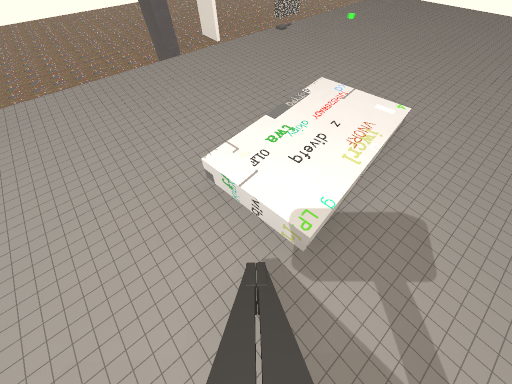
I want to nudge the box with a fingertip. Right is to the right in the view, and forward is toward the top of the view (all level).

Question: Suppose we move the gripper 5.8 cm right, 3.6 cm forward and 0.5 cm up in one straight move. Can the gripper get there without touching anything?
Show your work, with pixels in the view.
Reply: Path of the gripper's tip: (256, 275) to (351, 211)
Height above the table: 1.6 cm to 2.0 cm
After 3.1 cm, a finger hits the box at (310, 237).
Answer: No.
